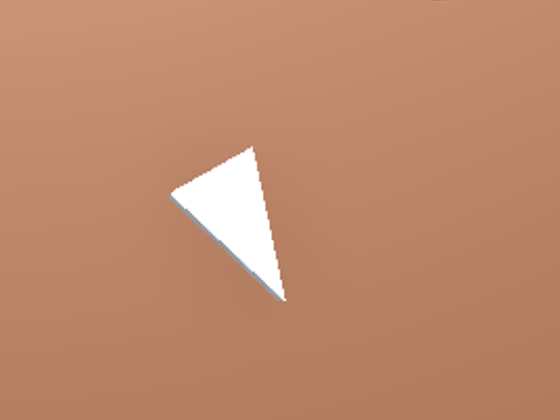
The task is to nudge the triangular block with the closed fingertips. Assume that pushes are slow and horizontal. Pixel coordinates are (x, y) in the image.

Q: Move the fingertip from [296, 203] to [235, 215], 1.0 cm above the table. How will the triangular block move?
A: It slides along with almost no turn.
